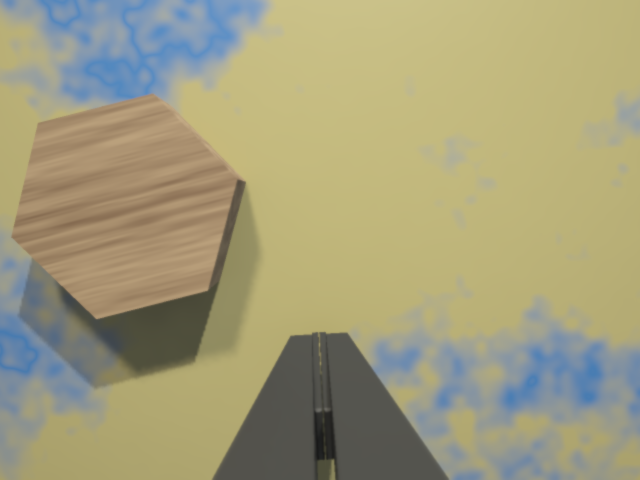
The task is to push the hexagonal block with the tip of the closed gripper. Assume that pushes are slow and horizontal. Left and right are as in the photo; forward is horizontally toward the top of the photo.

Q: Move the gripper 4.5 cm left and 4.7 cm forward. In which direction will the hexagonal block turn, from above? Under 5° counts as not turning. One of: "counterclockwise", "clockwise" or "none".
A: counterclockwise

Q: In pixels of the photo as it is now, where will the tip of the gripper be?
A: [163, 195]

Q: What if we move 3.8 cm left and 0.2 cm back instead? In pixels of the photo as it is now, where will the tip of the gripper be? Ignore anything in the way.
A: [193, 360]
